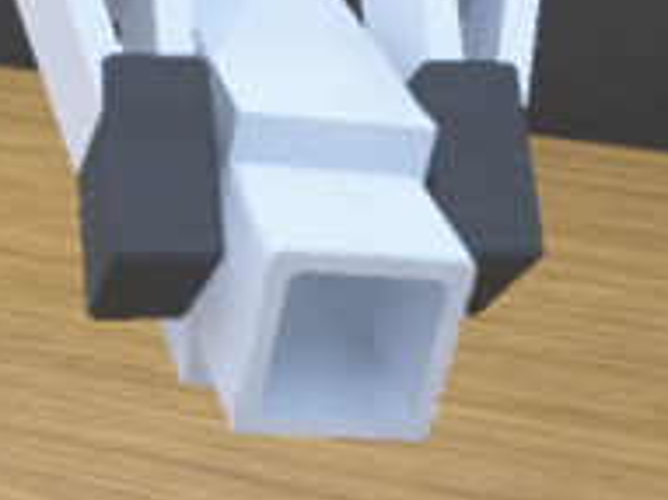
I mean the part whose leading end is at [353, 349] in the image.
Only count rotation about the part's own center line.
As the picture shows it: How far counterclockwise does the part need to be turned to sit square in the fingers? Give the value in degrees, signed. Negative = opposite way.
4.6

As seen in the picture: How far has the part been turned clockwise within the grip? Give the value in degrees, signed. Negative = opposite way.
4.6
